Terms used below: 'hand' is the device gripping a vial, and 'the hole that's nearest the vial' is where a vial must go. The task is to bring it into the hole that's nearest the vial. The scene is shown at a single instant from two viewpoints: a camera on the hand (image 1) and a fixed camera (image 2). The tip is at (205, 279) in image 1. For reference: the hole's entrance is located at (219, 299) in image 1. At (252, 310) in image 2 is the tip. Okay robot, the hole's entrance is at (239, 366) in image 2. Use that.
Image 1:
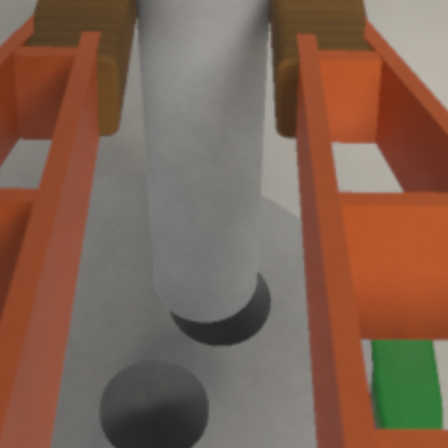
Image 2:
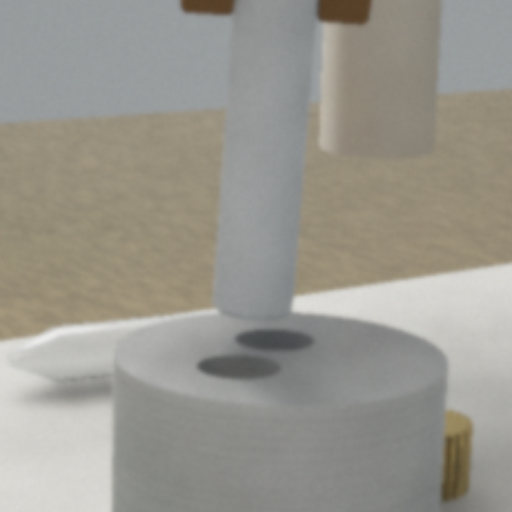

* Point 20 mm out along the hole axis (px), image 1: (225, 232)
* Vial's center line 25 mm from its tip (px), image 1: (204, 185)
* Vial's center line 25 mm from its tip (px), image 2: (261, 187)
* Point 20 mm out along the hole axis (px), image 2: (242, 269)
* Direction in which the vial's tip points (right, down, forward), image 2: [-0.09, 0.96, 0.25]
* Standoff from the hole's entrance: 10.9 mm
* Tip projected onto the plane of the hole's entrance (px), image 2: (250, 362)
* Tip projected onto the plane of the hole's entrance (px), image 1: (203, 314)

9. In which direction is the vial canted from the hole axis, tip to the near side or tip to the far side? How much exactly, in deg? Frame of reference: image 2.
0°

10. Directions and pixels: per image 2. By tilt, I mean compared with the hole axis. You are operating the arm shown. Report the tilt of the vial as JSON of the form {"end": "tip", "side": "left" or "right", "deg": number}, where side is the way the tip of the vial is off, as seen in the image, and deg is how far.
{"end": "tip", "side": "left", "deg": 2}

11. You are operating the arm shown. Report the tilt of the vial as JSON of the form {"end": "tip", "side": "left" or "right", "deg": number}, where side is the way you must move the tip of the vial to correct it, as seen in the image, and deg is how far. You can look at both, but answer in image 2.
{"end": "tip", "side": "right", "deg": 2}

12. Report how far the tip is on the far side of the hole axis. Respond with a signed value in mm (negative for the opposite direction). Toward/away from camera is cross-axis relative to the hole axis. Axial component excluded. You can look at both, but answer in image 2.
3.2

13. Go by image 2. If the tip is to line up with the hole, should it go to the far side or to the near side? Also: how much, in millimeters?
3.2 mm to the near side

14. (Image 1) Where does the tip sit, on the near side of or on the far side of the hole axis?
Near side

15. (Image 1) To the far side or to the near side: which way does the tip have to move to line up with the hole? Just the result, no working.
Far side
